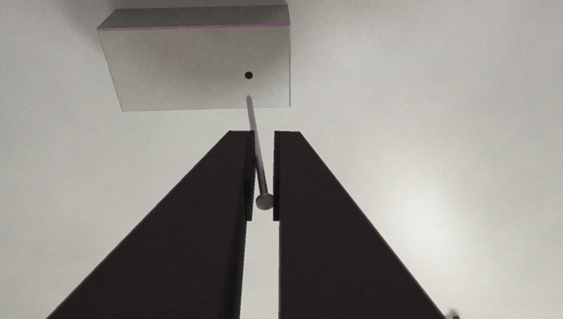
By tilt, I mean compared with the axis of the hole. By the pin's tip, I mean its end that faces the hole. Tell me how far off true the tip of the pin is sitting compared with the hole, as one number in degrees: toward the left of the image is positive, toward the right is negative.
6°

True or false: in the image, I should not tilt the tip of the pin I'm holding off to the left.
True

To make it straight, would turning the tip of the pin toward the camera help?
Yes

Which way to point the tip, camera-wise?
Toward the camera.

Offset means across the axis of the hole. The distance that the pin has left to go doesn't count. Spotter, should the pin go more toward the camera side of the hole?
Yes

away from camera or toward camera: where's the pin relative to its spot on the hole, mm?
away from camera, 2.1 mm

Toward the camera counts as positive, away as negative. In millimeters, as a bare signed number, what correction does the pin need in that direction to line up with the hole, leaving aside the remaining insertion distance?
2.1
